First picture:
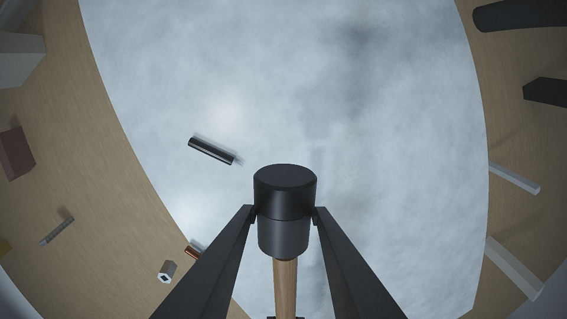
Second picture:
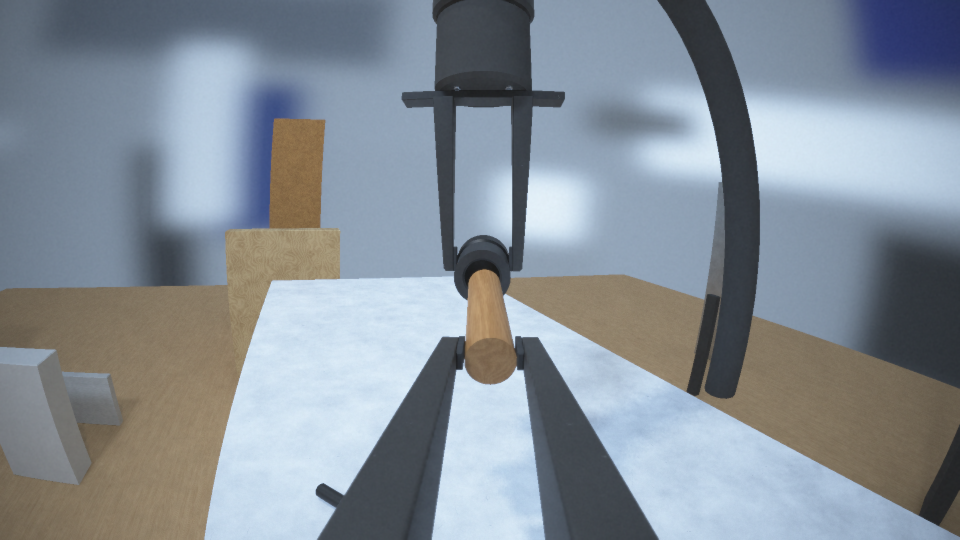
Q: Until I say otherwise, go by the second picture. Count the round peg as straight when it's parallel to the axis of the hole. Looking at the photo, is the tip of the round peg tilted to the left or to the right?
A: To the left.
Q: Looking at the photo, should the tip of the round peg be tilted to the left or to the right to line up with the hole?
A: To the right.
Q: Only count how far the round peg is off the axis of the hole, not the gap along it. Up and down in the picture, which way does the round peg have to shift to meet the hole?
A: Up
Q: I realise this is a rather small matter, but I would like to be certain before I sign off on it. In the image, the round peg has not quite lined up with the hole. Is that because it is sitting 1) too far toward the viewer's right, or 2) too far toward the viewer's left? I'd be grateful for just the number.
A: 1
